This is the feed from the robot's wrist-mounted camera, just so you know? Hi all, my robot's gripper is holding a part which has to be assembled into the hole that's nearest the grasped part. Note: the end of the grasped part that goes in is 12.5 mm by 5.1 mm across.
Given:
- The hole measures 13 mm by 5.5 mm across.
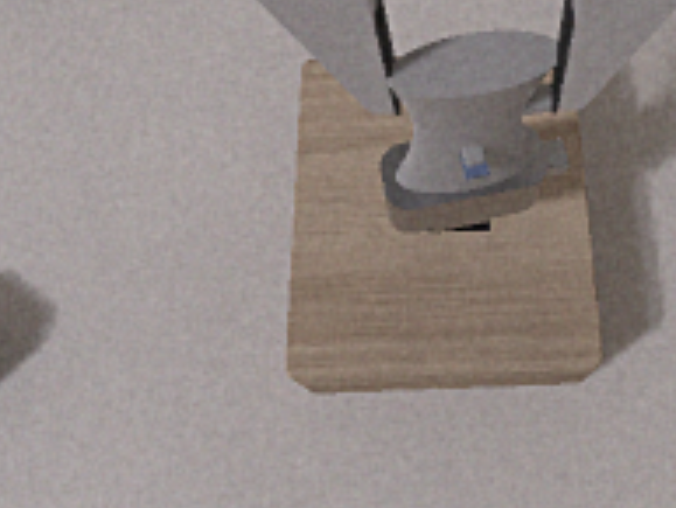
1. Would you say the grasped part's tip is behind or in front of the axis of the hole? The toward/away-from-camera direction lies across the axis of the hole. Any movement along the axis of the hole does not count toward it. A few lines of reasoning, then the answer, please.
Tip at (458, 216), hole at (459, 217)
Gap along the axis ≈ 7.5 mm
Pushed straight in, it lands at (458, 226)
Its miss has a component of 8.4 px toward the viewer
Scale that way ≈ 4.4 px/mm
Offset = 8.4 / 4.4 = 1.9 mm
Answer: in front
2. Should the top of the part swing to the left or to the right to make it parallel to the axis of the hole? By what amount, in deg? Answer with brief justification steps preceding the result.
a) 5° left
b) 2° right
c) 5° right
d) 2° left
Tip at (458, 216)
50 mm back along its center line: (468, 125)
If it were straight, that would be at (457, 125)
The difference has a component of 10.7 px to the right
At about 6.24 px/mm, that's 10.7 / 6.24 = 1.7 mm
Its top leans asin(1.7 / 50) = 2° that way, so its tip points to the left
Answer: d
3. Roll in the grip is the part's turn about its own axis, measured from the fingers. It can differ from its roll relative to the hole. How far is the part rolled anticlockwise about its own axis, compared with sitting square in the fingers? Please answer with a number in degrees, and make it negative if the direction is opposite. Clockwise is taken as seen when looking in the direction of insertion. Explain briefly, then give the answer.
Across its tip, its midline runs from (431, 221) to (486, 210)
Square in the fingers, that would run from (430, 216) to (486, 216)
So it's rolled about 11° anticlockwise
Answer: 11
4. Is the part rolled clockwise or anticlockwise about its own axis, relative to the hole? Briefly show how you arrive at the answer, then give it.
Across its tip, its midline runs from (431, 221) to (486, 210)
Matched to the hole, that would run from (430, 217) to (486, 215)
So it's rolled about 10° anticlockwise
Answer: anticlockwise
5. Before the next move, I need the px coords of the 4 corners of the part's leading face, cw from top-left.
(429, 210), (483, 200), (488, 221), (433, 232)
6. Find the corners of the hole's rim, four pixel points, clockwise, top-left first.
(429, 206), (487, 204), (489, 228), (430, 230)
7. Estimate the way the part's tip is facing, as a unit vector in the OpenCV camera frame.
[-0.04, 0.44, 0.90]
